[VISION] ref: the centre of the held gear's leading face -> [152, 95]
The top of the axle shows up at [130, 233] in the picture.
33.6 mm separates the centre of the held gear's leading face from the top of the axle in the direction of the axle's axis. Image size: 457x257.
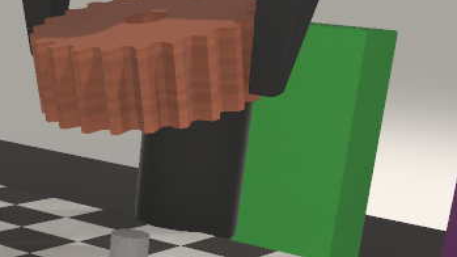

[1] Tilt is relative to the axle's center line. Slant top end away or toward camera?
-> away

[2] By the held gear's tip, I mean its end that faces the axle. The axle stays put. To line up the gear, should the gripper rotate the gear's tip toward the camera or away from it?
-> Rotate the tip 11° toward the camera.

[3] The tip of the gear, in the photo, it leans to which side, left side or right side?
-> right

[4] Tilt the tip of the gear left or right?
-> Left

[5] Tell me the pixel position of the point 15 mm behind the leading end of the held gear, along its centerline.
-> [146, 31]

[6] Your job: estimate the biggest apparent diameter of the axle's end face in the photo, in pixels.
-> 38 px

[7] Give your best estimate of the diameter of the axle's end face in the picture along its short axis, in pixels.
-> 9 px

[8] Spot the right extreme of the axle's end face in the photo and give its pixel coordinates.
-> [149, 235]

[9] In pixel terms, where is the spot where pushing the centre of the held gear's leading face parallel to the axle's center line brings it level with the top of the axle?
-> [139, 234]

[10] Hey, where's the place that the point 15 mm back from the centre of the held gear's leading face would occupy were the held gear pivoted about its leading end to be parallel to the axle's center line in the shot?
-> [159, 29]
